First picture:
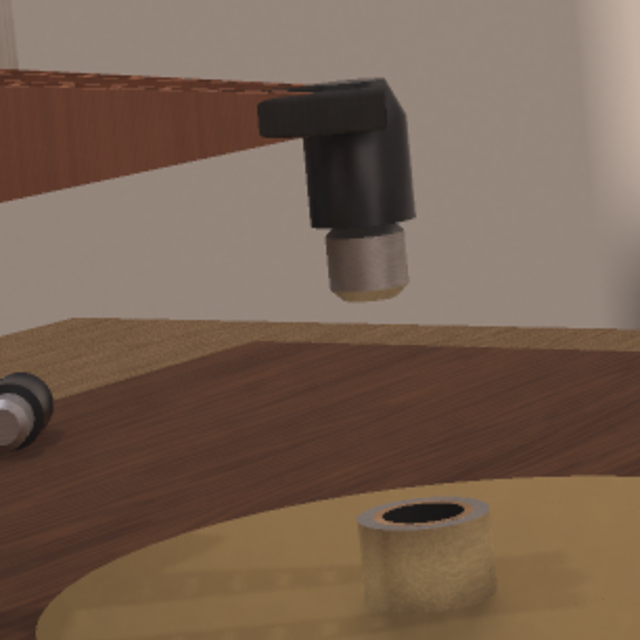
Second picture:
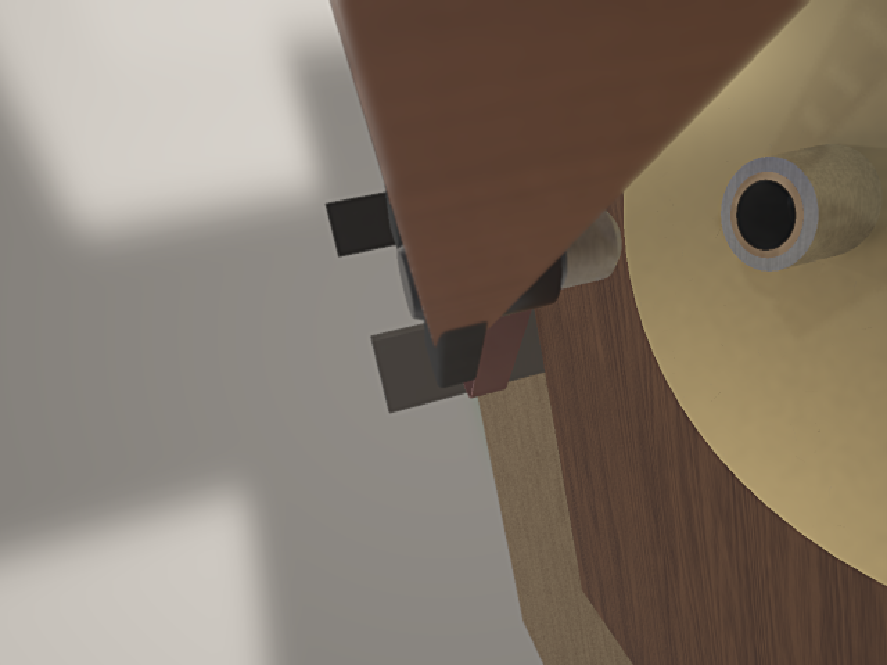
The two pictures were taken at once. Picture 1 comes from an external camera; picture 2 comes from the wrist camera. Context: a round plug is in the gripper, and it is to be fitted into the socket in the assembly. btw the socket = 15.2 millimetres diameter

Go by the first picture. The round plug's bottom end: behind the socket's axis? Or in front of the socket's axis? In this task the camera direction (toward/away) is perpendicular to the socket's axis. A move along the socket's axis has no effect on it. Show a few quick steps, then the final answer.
The first picture: tip at x=370, y=297, socket at x=423, y=513
The second picture: tip at x=606, y=239, socket at x=764, y=215
Let g be the gap along the axis, d the offset away from the first picture's camera, and s the offset to the right in the first picture
s ≈ -6.0 mm
In the first picture it looks 39.3 mm out along the axis: 0.97 g + 0.23 d = 39.3
In the second picture it looks -2.4 mm across the axis (down is positive): 0.86 d + 0.51 s = -2.4
Solving: g = 40.3 mm, d = 0.8 mm
So: Behind
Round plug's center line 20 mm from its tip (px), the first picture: x=360, y=188
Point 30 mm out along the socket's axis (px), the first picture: x=408, y=350
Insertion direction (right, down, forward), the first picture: [0.09, 1.00, 0.02]
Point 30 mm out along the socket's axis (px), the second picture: x=639, y=244
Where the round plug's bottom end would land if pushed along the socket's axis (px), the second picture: x=784, y=199
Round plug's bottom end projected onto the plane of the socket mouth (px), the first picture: x=390, y=515
